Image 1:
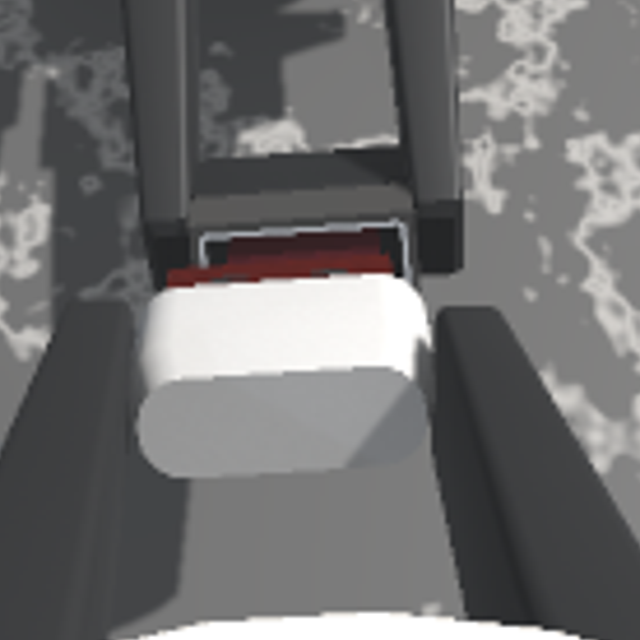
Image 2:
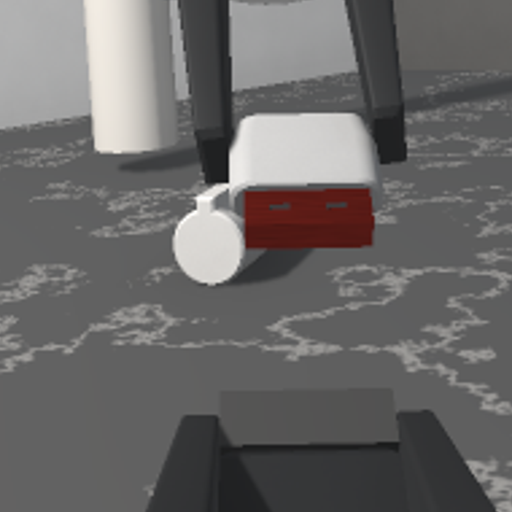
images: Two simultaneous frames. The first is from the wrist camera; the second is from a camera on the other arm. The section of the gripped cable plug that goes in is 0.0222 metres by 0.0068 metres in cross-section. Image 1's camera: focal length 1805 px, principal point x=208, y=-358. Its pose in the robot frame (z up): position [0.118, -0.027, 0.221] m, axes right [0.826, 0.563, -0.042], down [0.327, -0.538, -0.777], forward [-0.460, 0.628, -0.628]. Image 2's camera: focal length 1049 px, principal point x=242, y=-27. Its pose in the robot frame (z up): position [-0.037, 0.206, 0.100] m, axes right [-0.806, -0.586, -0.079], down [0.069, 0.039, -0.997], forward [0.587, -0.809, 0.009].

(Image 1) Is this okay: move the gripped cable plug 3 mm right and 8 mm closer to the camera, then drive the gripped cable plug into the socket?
No. That move goes the wrong way. Shift the gripped cable plug 3 mm right and 8 mm farther from the camera. Then push it straight in.
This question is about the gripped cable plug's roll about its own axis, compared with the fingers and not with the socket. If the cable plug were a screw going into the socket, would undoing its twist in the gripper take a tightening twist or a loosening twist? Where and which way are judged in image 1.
It would take a tightening twist of 6.1 degrees.
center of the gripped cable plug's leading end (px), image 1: x=281, y=293
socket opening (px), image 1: x=304, y=263
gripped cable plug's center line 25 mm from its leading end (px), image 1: x=281, y=416
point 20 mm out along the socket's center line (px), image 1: x=307, y=341
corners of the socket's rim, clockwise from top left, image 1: x=203, y=239, x=401, y=225, x=406, y=288, x=209, y=301
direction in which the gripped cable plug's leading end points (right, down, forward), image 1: [0.04, -0.07, 1.00]
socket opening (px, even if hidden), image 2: x=305, y=410
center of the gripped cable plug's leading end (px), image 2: x=309, y=236
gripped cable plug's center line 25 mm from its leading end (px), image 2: x=301, y=134
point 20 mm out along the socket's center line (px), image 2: x=299, y=302
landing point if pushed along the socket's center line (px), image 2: x=319, y=377
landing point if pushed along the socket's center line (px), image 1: x=281, y=193
